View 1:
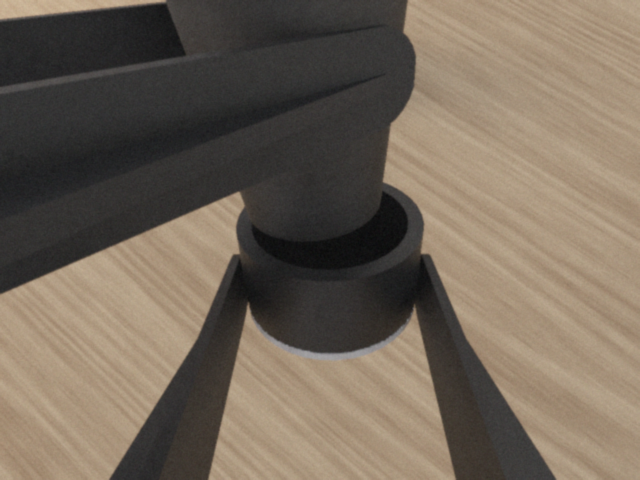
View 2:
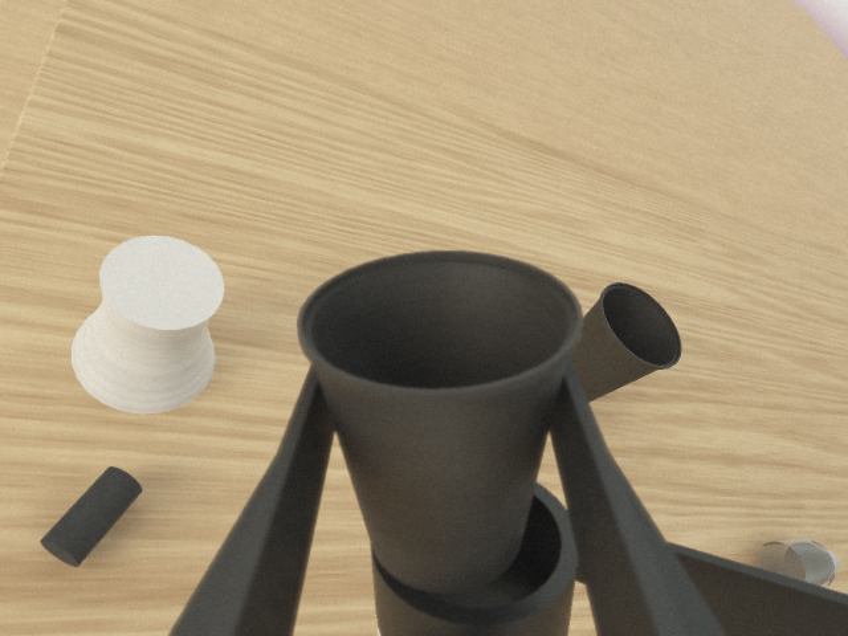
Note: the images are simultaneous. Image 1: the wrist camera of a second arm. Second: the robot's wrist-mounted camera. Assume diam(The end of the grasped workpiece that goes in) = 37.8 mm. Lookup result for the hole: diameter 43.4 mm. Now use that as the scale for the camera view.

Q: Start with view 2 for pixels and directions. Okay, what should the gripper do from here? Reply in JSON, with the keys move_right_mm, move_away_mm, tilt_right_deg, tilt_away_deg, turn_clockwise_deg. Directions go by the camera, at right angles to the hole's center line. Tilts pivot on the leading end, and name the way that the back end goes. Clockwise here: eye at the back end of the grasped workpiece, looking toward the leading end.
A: {"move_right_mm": 6.9, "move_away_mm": 0.8, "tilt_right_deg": 1, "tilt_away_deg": 3, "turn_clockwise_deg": 0}
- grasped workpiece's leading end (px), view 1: (313, 200)
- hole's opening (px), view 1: (329, 218)
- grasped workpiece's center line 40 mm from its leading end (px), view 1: (296, 55)
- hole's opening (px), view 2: (473, 532)
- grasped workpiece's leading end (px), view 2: (445, 525)
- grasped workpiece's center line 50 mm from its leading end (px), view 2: (440, 358)
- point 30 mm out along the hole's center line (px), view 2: (476, 436)
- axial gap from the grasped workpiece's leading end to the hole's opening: 2.8 mm
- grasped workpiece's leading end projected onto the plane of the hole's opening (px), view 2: (445, 534)
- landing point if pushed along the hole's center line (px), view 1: (314, 208)
